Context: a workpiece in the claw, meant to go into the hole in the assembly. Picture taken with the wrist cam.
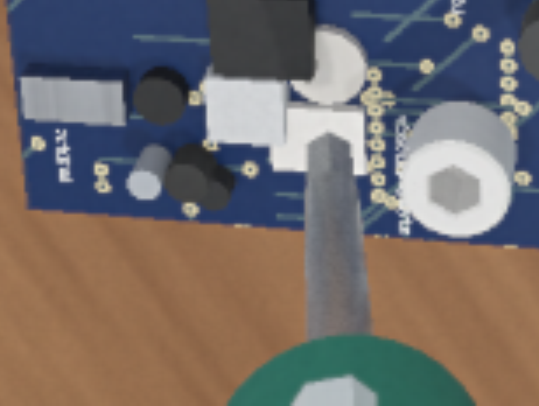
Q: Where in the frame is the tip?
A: (328, 155)
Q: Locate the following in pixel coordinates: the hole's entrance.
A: (454, 191)
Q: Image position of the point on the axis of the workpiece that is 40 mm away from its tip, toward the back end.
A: (342, 371)
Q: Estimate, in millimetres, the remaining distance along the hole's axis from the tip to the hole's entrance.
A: 2 mm
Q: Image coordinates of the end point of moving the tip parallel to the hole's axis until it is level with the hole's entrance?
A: (333, 141)
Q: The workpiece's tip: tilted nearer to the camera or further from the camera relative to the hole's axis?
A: further
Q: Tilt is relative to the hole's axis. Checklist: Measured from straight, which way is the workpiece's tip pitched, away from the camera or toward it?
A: The tip is pitched 18° away from the camera.
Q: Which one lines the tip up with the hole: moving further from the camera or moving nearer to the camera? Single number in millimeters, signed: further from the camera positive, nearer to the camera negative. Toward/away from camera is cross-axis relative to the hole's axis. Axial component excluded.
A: 1
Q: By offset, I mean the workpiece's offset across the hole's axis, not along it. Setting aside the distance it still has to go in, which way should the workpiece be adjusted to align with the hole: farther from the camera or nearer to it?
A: Farther
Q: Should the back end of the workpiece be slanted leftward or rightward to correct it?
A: It should be slanted leftward.
